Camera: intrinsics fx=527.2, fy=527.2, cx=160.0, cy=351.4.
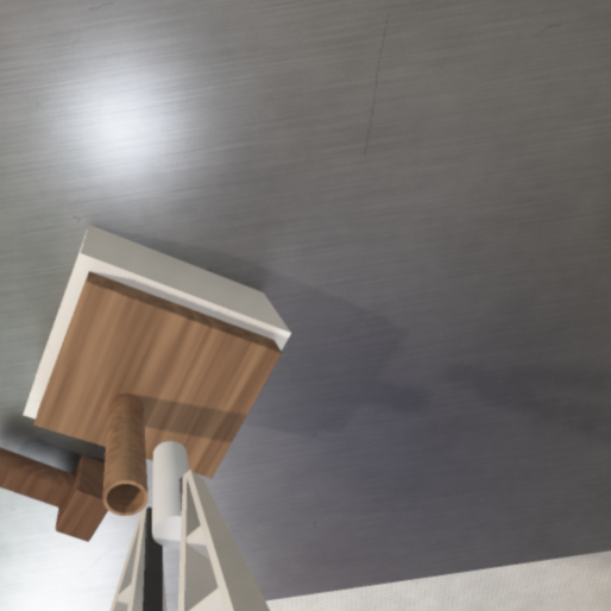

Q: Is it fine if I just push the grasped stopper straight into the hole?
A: No. Tilt the grasped stopper's back end 4 degrees toward the viewer, pivoting on its leading end. Shift the grasped stopper 15 mm to the left and 18 mm away from the viewer. Then push it straight in.
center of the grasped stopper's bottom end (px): (170, 454)
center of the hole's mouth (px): (125, 498)
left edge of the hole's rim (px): (106, 499)
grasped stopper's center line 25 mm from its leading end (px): (174, 517)
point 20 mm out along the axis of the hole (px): (125, 546)
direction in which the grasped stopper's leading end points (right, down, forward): [-0.03, -0.49, 0.87]
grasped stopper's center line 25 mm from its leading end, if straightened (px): (176, 512)
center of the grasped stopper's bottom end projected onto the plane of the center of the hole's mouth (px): (169, 451)
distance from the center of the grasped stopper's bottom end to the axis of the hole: 23 mm
